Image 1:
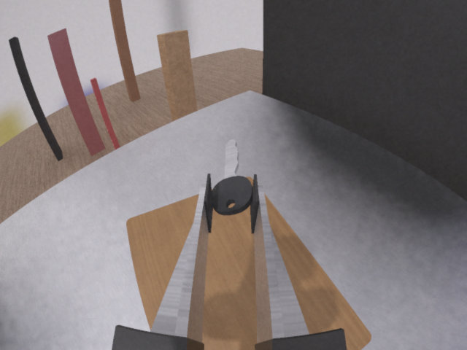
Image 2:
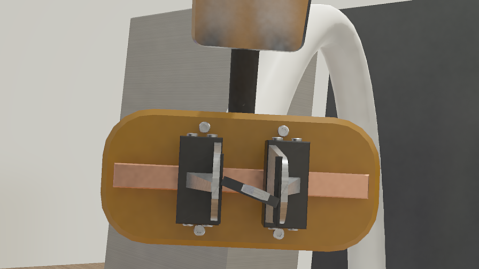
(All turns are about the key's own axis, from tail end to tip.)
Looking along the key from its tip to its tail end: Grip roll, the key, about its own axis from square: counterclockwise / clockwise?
Clockwise

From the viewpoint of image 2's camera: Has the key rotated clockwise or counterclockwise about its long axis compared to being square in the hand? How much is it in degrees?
Clockwise, 20°

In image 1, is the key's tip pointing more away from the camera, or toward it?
Away
